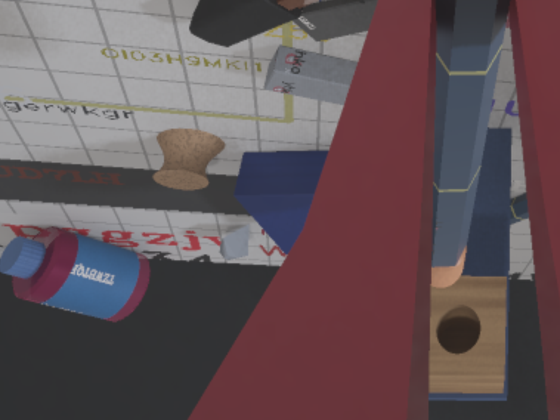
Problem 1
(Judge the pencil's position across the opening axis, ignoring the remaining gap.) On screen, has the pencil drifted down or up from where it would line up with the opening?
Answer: Down

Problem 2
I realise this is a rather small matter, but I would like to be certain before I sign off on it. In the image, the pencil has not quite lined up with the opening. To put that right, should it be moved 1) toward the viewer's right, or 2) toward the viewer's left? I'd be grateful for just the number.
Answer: 1

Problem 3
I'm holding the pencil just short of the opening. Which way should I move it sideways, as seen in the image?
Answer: Right.

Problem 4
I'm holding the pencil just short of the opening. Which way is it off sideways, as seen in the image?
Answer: Left.

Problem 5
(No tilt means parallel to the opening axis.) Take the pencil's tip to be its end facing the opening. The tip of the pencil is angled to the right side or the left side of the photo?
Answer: It is angled to the left side.
